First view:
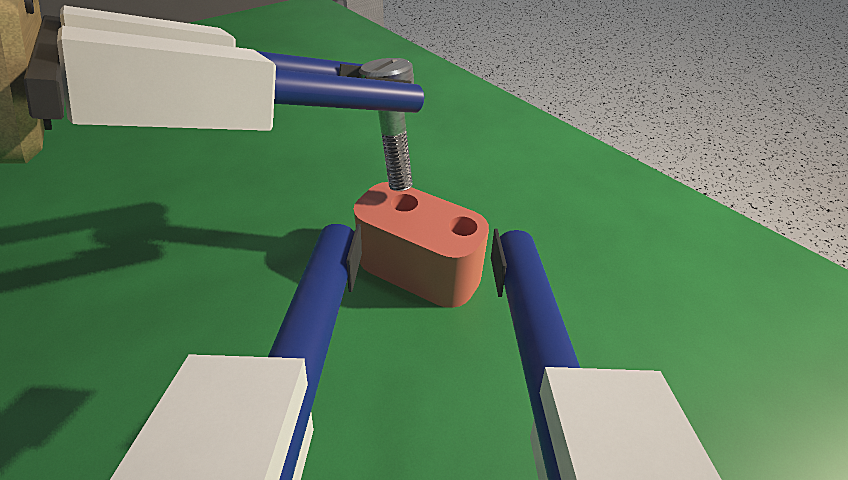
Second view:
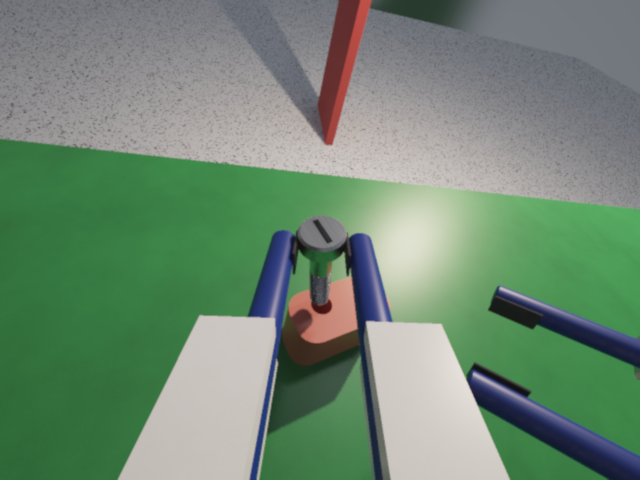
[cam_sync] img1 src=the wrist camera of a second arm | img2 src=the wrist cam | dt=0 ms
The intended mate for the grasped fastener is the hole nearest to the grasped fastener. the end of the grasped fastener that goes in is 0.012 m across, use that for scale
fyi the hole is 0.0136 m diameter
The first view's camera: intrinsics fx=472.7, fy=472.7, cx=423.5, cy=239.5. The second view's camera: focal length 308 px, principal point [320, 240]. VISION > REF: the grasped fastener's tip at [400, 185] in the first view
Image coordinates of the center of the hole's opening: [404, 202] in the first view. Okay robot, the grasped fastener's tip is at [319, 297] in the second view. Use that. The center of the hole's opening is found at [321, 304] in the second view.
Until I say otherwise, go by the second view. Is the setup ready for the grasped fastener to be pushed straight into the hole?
No. Tilt the grasped fastener's tail end 10° right and 4° to the far side, pivoting on its bottom. Move the grasped fastener 3.0 mm right and 1.1 mm to the far side. Then slide it straight in.
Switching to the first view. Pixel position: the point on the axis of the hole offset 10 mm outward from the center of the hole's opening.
[404, 186]
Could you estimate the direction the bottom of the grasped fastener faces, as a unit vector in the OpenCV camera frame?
[0.08, 0.80, 0.59]
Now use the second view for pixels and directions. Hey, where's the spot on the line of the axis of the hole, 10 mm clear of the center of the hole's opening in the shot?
[325, 296]
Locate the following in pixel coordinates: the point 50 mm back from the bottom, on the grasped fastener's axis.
[321, 242]
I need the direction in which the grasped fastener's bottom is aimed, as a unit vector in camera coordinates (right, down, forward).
[-0.02, 0.66, 0.75]
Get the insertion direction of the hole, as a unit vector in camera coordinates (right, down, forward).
[-0.20, 0.65, 0.73]
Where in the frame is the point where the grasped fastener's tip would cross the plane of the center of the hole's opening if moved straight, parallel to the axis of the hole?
[316, 304]
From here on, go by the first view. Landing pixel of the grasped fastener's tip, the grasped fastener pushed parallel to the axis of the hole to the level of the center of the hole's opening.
[401, 199]
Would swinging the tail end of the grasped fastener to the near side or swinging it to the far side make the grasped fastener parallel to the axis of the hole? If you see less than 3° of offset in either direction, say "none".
Near side
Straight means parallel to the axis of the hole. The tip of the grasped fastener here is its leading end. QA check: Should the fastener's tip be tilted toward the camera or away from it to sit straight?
The tip should be tilted 9° away from the camera.
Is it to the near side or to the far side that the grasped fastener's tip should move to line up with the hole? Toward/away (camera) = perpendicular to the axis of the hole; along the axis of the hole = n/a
Near side
